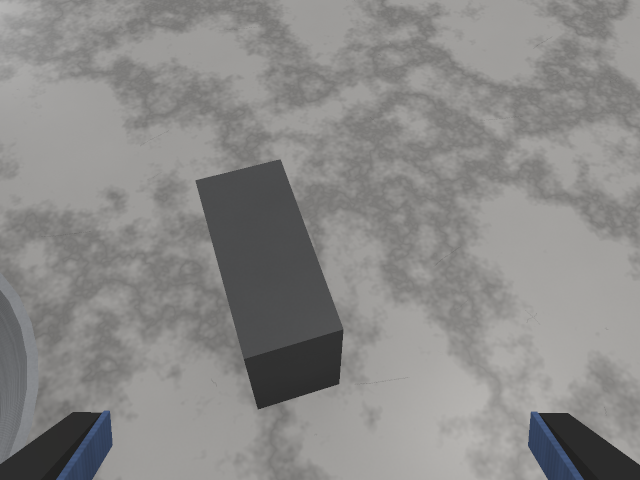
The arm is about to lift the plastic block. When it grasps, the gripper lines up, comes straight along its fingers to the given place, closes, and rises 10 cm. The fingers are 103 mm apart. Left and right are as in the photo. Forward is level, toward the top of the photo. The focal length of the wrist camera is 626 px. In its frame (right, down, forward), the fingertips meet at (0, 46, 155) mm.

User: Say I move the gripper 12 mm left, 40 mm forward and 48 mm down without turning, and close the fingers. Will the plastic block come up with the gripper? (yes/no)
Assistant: yes
